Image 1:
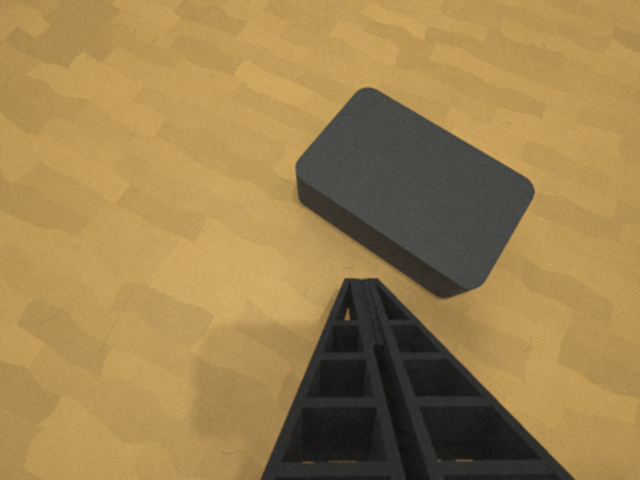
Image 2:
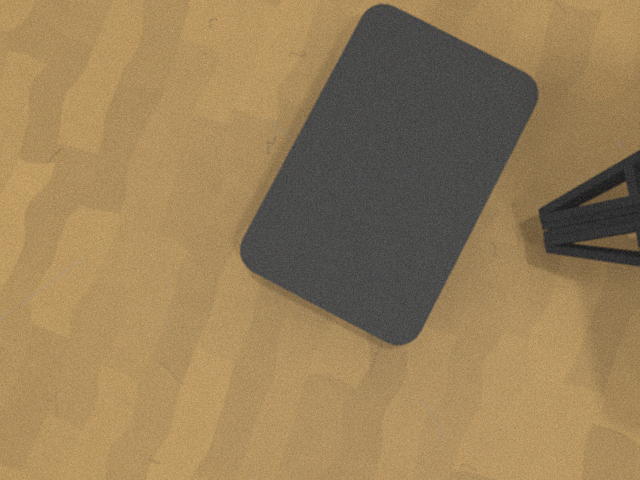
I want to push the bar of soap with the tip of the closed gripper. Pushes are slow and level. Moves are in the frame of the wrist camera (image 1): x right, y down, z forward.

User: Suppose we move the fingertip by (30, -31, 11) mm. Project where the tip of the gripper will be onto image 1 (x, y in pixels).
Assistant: (432, 207)

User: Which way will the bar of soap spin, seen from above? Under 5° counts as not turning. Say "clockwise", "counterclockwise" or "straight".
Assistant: counterclockwise

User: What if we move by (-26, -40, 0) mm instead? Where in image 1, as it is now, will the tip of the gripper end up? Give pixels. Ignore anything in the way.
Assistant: (288, 181)

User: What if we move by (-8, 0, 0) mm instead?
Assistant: (339, 290)

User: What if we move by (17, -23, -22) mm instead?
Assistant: (425, 226)

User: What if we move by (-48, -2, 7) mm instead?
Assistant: (234, 283)
